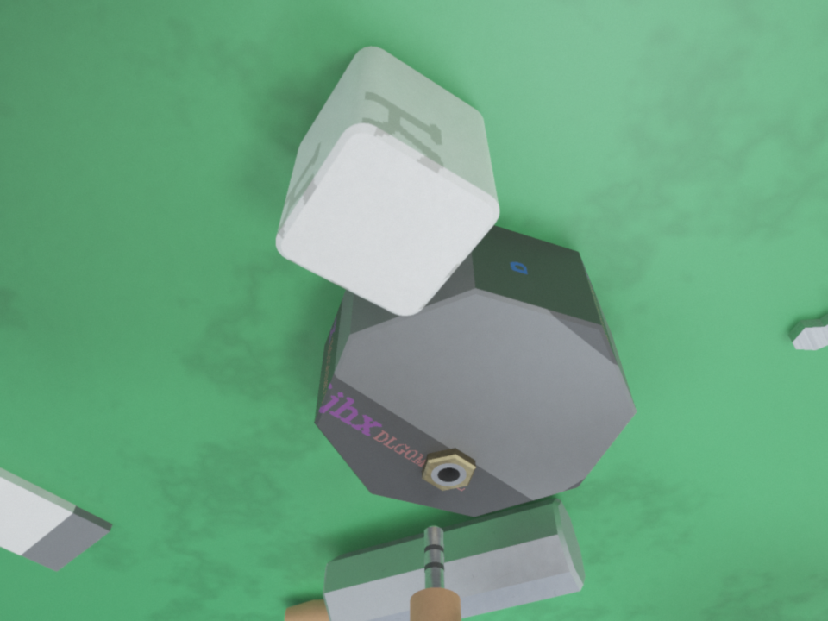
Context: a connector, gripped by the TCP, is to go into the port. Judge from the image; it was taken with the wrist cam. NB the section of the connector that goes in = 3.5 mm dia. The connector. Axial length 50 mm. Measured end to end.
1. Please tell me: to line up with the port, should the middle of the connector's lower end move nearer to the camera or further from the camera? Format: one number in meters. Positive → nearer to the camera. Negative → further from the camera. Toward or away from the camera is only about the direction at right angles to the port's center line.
0.012
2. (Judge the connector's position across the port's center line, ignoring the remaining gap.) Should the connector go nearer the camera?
Yes
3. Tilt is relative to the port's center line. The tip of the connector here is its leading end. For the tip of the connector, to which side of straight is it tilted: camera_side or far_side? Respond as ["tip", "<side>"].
["tip", "camera_side"]
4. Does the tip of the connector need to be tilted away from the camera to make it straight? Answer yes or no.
yes
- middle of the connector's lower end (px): [433, 529]
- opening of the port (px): [448, 474]
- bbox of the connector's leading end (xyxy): [427, 525, 440, 533]
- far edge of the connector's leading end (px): [433, 533]
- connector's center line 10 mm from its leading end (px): [434, 579]
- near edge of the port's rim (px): [448, 467]
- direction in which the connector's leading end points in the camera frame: [0.00, -0.65, 0.76]
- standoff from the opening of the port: 0.003 m
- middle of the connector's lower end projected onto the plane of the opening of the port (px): [433, 517]
